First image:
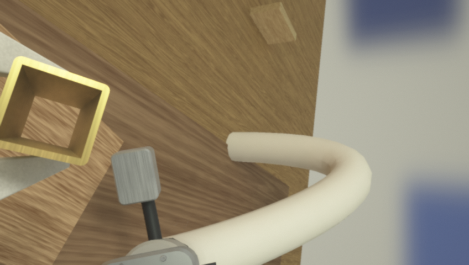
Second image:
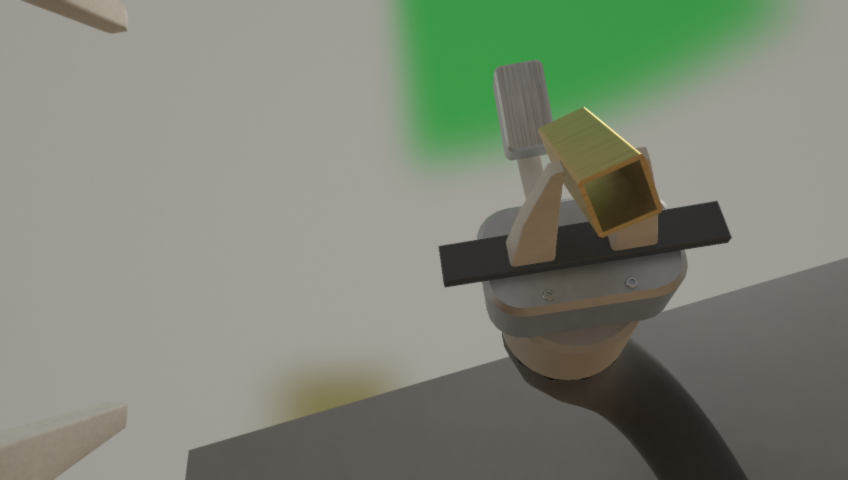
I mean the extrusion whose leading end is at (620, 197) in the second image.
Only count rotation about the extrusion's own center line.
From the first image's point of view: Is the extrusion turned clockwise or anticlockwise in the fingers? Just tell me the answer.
Clockwise
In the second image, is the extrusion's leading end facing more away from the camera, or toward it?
Toward
